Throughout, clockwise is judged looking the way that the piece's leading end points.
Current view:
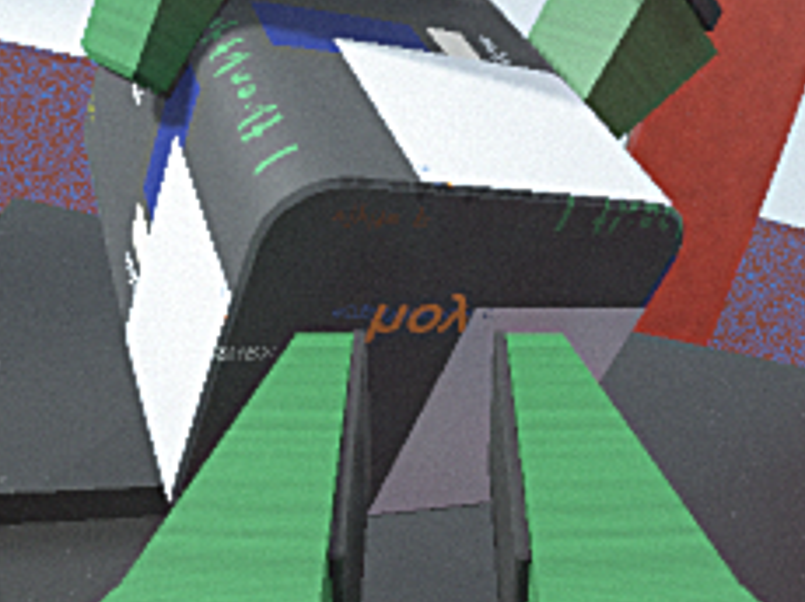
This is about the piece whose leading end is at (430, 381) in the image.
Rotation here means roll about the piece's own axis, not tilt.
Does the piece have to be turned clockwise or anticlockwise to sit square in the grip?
Anticlockwise

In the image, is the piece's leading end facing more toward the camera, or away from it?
Toward
